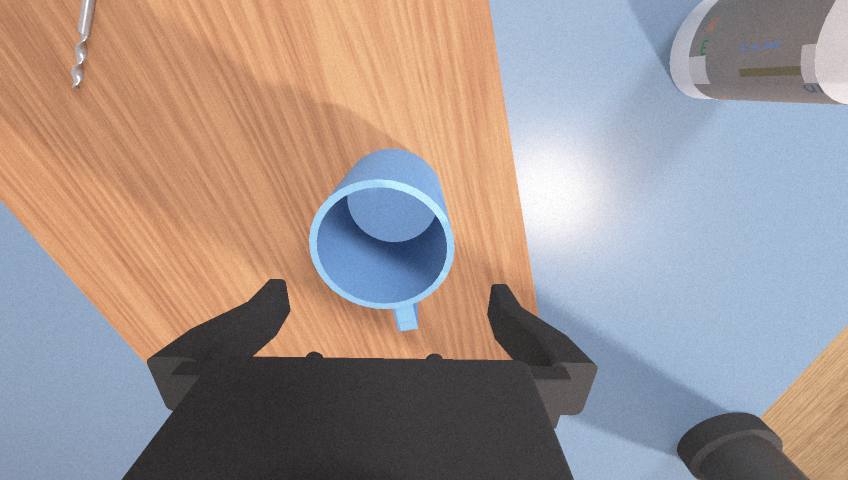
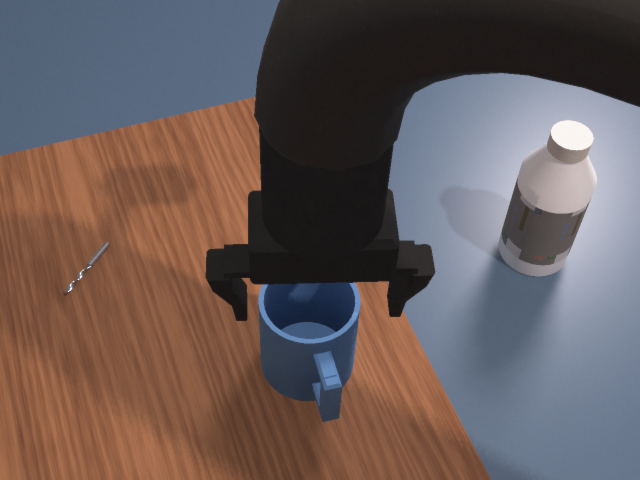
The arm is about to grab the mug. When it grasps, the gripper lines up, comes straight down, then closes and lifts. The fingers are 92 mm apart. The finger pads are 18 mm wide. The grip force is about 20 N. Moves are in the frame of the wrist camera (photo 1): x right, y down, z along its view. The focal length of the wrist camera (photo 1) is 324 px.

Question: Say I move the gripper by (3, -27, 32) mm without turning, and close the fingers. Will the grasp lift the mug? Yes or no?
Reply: Yes

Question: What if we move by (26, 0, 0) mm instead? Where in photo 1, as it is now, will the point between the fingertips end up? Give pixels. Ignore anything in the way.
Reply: (445, 298)

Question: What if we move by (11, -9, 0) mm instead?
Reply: (414, 279)
